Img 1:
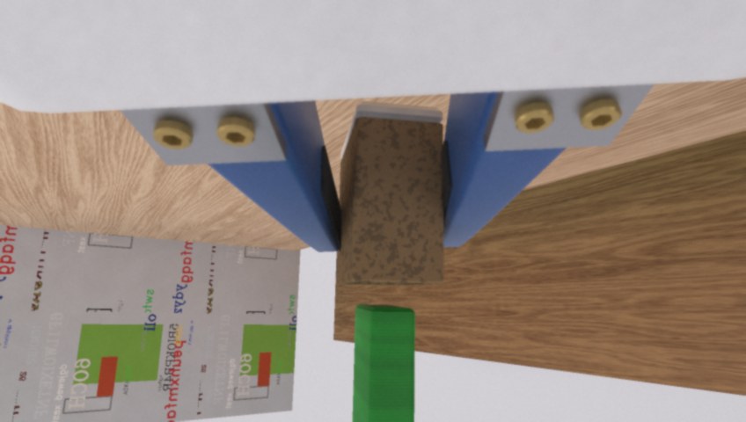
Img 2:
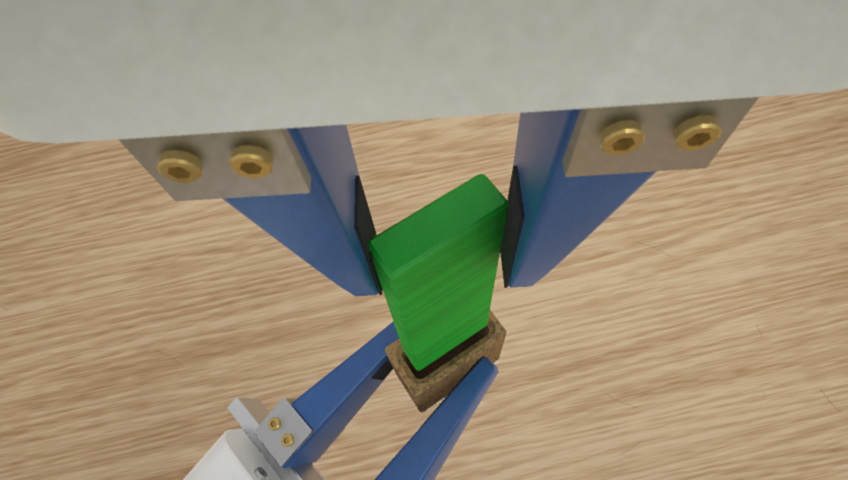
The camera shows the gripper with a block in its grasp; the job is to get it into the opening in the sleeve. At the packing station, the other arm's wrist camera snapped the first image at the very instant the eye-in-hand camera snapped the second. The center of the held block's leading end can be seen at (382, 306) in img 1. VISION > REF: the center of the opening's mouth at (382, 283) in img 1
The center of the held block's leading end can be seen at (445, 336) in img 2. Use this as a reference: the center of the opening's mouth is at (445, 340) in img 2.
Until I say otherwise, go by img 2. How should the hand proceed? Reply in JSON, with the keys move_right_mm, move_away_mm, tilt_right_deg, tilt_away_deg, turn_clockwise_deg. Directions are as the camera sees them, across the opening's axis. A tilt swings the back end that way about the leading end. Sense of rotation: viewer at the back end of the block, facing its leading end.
{"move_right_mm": 0.0, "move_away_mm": 0.0, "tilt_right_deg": 0, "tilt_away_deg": 0, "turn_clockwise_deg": 0}
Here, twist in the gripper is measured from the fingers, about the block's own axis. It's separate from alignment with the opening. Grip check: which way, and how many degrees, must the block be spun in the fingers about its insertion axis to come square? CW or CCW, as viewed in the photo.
CW 31.0°
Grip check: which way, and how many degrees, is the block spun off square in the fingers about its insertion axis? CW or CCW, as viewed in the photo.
CCW 31.0°
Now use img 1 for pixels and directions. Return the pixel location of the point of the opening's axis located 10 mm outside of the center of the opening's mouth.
(381, 325)
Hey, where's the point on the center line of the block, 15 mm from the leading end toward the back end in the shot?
(381, 369)
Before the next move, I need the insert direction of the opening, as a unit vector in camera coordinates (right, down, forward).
[0.02, -0.98, 0.17]
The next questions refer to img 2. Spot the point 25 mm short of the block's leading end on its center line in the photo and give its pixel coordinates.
(444, 312)
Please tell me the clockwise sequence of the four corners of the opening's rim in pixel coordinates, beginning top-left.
(398, 351), (472, 303), (492, 330), (417, 380)
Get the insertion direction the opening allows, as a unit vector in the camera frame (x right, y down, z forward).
[0.05, 0.44, 0.89]
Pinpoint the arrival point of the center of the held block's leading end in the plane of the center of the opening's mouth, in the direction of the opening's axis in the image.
(445, 340)
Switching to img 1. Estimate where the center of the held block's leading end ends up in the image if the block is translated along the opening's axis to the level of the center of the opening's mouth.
(382, 283)
